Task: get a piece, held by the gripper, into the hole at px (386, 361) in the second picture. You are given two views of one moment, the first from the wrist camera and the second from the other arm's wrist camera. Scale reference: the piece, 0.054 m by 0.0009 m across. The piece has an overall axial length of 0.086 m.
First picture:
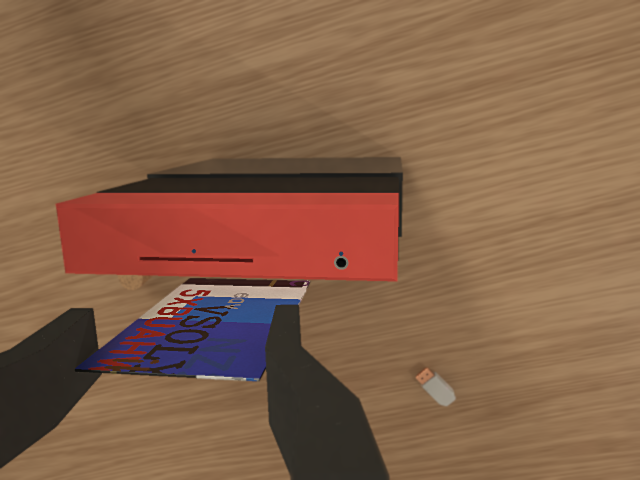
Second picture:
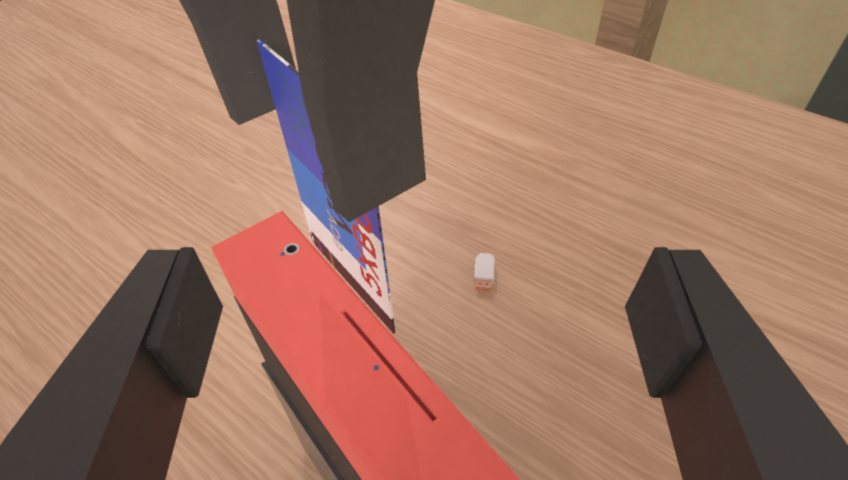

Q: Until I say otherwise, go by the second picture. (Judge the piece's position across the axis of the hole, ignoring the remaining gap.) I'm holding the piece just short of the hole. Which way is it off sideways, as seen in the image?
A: Left.

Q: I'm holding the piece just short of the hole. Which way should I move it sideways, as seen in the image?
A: Right.

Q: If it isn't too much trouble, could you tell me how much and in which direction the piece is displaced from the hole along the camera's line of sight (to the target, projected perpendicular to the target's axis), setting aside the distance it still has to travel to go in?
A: 28.2 mm away from the camera

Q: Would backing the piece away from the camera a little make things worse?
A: Yes

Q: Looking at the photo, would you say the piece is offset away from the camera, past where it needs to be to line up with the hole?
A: Yes
